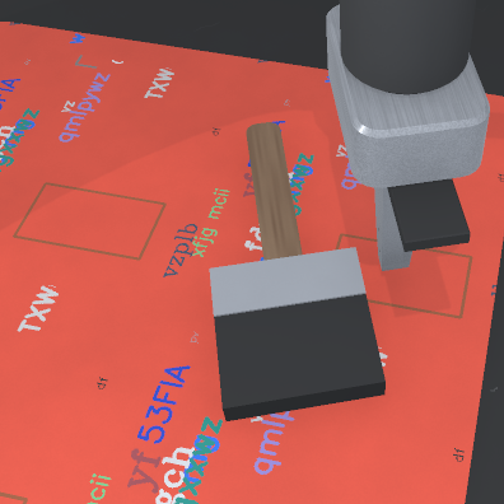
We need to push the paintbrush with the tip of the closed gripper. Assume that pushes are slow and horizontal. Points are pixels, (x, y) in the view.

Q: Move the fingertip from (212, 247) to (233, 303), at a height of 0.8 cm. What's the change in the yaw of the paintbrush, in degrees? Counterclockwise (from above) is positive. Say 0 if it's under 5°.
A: 12

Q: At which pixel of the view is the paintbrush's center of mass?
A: (287, 283)
